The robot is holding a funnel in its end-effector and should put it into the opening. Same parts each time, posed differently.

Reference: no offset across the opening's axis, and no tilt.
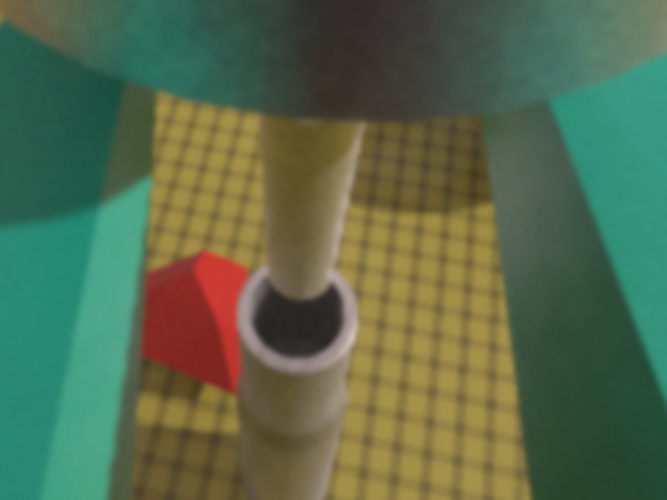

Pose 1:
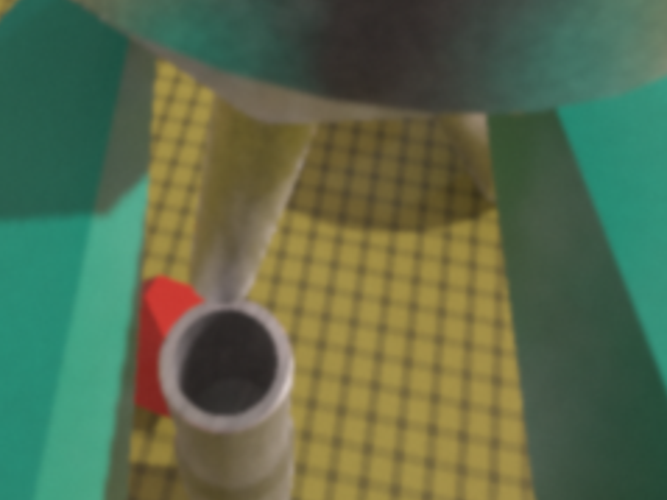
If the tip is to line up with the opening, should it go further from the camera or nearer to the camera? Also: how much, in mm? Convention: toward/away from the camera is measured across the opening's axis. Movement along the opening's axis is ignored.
Nearer, 9 mm
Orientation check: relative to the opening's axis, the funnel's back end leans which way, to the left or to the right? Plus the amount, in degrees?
Right, 9.2 degrees
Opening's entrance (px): [225, 360]

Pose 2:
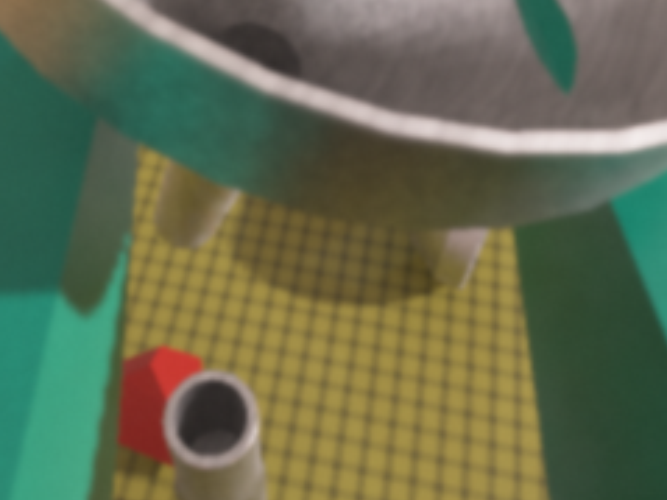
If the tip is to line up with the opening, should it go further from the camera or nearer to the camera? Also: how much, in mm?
Nearer, 6 mm
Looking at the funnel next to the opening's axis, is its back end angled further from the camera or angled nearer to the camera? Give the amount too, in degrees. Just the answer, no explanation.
Nearer, 13.0 degrees
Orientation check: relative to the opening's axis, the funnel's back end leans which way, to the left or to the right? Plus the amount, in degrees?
Right, 11.2 degrees
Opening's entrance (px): [211, 417]

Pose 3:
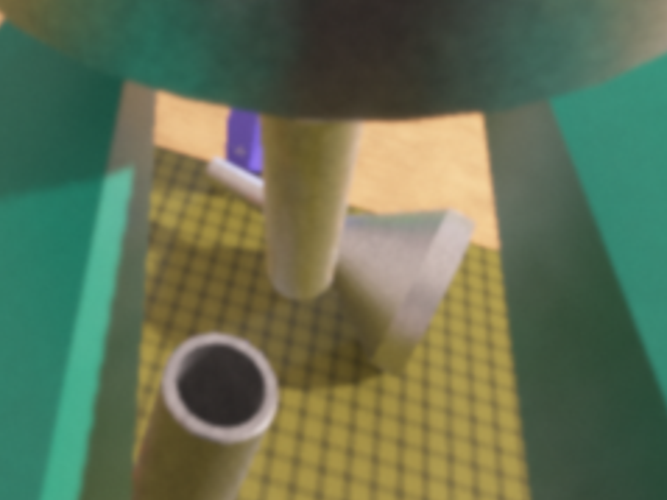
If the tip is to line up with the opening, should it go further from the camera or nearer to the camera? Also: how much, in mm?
Nearer, 2 mm
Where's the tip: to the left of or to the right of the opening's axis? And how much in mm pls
Right, 5 mm
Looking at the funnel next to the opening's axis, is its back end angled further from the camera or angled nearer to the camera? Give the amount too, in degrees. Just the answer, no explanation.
Nearer, 20.0 degrees
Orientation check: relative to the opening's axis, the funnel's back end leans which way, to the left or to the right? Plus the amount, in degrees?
Left, 8.1 degrees
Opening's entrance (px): [221, 383]
